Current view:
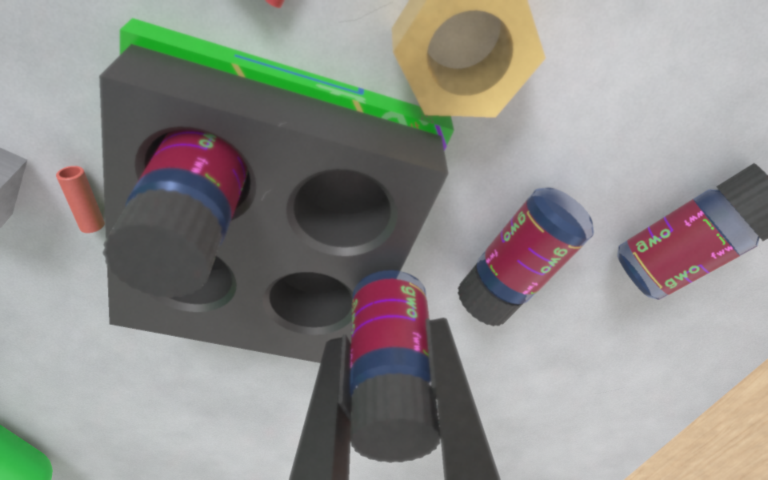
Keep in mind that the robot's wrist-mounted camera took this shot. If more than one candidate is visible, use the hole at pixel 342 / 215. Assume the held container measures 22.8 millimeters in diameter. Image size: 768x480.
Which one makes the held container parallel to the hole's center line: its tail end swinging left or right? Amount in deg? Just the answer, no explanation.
1° left

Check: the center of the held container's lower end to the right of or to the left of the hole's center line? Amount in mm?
14 mm right

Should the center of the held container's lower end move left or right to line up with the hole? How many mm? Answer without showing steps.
14 mm left

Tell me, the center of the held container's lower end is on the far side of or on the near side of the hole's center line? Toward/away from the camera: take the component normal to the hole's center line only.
Far side

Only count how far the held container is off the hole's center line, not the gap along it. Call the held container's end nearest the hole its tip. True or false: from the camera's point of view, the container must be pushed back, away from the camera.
False
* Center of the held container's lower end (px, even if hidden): [389, 291]
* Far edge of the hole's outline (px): [342, 251]
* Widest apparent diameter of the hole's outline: 98 px
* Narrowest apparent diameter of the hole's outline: 76 px
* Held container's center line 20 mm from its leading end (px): [391, 343]
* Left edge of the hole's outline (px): [292, 214]
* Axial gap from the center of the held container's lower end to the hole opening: 1 mm
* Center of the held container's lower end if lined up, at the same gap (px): [341, 218]
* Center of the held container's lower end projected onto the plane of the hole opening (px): [389, 289]
